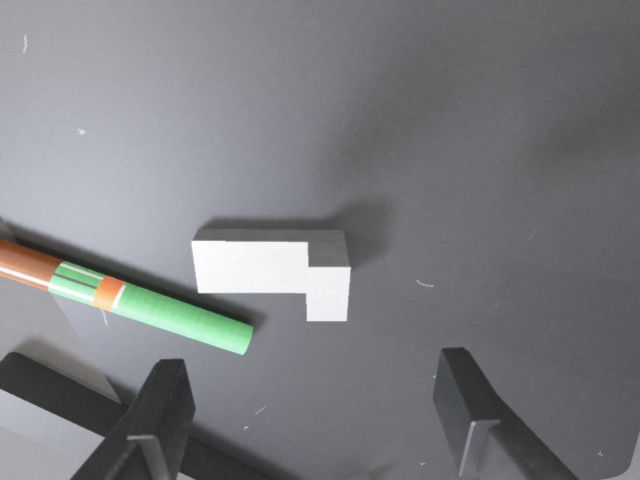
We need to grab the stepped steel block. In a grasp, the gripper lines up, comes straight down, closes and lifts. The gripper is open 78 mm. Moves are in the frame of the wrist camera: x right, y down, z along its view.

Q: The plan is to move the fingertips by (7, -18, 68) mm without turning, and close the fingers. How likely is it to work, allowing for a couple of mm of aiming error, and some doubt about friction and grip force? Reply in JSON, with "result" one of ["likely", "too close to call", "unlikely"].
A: {"result": "likely"}

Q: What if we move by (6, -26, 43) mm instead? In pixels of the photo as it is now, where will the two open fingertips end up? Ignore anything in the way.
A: (238, 285) and (421, 279)

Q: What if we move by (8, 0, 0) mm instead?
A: (217, 384) and (462, 374)

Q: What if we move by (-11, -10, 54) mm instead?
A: (205, 318) and (378, 311)

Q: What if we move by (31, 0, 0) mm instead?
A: (288, 384) and (531, 374)
